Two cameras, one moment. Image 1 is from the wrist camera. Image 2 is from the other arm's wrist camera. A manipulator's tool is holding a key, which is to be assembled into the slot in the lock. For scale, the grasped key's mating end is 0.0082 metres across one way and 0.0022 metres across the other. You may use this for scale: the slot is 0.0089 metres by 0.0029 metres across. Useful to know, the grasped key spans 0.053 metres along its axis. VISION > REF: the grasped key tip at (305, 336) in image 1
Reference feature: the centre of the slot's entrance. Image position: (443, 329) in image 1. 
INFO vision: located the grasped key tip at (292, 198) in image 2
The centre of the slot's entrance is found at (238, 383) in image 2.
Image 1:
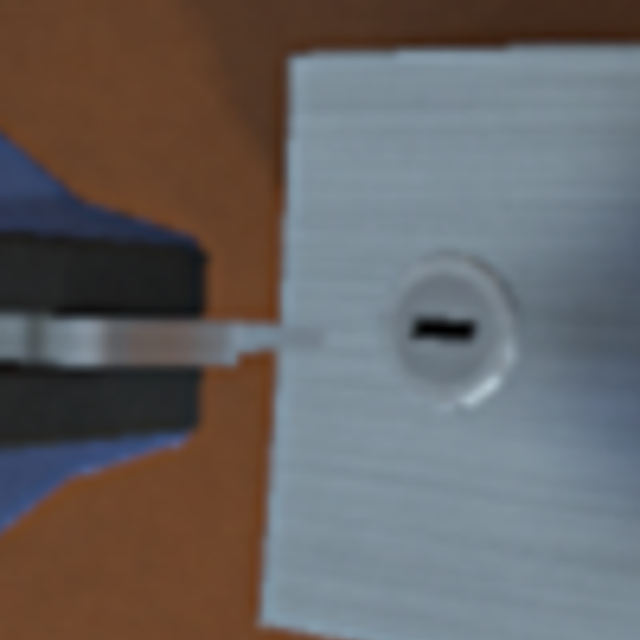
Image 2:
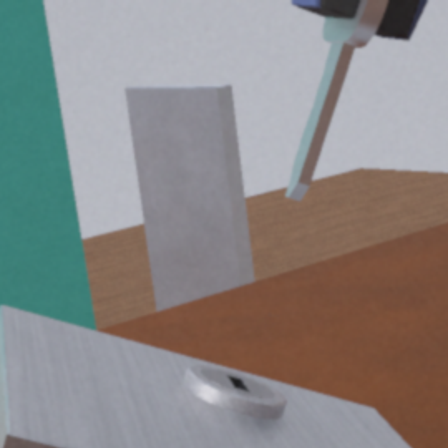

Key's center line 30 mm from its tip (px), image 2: (348, 29)
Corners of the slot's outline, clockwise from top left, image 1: (412, 316), (476, 320), (474, 343), (410, 338)
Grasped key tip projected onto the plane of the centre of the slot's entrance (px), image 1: (435, 335)

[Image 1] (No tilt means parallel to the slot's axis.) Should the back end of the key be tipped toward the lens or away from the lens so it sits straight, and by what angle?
Toward the lens, 2°

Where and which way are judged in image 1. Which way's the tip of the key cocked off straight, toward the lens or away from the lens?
Toward

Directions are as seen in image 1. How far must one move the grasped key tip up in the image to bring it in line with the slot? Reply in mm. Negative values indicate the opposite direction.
0.8

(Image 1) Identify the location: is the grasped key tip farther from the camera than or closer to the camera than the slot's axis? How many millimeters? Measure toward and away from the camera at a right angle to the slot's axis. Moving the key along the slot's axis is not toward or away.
Farther, 1.1 mm
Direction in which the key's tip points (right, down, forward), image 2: [-0.32, 0.93, 0.20]

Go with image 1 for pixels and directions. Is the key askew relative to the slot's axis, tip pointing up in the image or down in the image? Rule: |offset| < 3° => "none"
none
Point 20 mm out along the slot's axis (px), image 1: (374, 329)
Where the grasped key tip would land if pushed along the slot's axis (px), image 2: (232, 380)
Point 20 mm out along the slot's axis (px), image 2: (272, 278)
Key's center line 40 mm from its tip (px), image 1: (58, 333)
